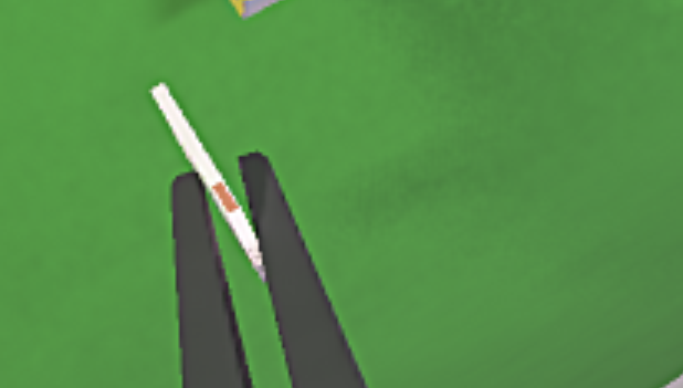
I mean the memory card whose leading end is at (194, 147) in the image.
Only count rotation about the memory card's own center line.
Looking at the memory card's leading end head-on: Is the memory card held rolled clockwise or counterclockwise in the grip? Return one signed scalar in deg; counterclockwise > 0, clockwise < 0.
17
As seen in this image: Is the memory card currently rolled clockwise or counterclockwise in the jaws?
counterclockwise
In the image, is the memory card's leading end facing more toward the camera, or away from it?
toward
